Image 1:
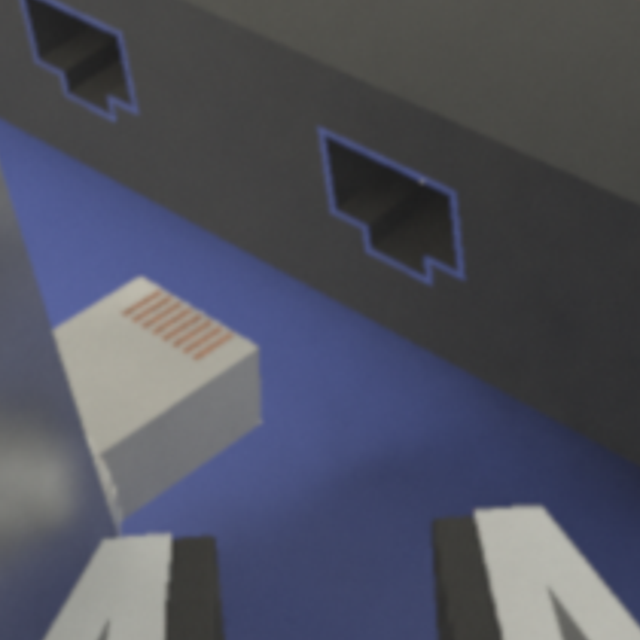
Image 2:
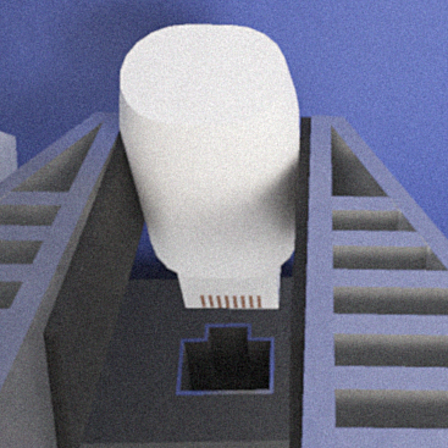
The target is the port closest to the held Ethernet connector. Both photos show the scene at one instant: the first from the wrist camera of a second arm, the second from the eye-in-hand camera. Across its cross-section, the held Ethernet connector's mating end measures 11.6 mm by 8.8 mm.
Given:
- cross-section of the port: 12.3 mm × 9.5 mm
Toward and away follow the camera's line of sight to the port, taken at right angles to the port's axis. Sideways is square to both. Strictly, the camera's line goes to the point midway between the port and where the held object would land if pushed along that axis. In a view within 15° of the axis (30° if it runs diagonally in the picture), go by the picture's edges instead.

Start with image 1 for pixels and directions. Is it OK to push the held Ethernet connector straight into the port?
No. Tilt the held Ethernet connector's rear end 4.2° down in the image and 5.6° away from the camera, pivoting on its tip. Move the held Ethernet connector 3 mm towards the camera. Then push it straight in.
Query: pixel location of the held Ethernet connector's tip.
(202, 347)
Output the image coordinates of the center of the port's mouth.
(391, 202)
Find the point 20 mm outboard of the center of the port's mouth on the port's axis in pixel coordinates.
(195, 356)
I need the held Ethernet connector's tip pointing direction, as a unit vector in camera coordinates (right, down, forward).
[0.68, -0.39, 0.62]
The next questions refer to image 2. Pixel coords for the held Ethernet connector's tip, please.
(234, 283)
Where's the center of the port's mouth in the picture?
(226, 365)
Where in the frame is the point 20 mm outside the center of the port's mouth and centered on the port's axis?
(218, 287)
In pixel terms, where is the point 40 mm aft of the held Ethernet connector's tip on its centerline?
(208, 104)
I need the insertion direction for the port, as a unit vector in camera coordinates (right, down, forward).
[-0.02, 0.74, 0.67]
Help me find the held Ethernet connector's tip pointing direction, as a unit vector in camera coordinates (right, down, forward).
[-0.01, 0.65, 0.76]
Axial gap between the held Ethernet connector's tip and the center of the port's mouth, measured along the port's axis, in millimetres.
18 mm
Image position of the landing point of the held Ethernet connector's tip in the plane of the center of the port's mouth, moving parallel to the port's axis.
(240, 353)
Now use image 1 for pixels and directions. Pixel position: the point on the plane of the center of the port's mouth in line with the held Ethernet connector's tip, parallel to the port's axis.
(374, 212)
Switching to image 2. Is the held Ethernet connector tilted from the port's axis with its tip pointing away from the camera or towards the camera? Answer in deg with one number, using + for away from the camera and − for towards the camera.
6.8
